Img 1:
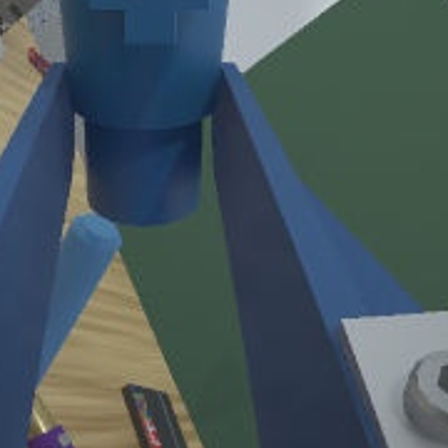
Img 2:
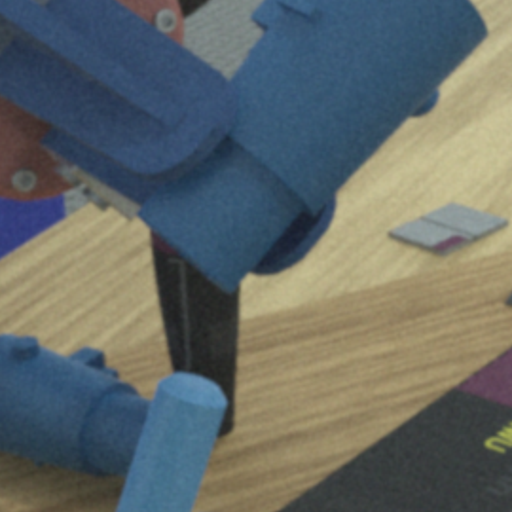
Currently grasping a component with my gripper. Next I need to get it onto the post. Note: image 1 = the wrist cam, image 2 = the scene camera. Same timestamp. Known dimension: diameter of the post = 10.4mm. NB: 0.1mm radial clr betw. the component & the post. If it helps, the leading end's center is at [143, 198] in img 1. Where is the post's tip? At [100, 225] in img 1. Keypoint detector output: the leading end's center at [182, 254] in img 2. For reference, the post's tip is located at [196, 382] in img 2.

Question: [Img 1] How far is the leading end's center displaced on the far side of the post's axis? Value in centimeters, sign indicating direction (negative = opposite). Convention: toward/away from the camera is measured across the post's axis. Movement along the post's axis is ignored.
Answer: -1.1
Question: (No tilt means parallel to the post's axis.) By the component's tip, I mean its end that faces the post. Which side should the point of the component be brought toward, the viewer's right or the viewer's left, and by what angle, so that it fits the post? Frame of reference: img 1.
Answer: The viewer's left, 26°
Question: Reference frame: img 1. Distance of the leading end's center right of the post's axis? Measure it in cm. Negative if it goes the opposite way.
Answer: 0.4
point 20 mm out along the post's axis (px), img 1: [146, 140]
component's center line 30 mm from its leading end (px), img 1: [143, 18]
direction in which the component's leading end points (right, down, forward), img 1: [0.00, 0.93, 0.37]
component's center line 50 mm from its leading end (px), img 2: [395, 5]
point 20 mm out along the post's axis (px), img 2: [238, 252]
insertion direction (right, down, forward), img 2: [-0.31, 0.95, 0.09]
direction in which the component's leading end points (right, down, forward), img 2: [-0.64, 0.76, -0.16]
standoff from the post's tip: 1.5 cm
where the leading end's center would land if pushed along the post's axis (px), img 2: [151, 351]
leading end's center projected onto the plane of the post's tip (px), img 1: [104, 265]
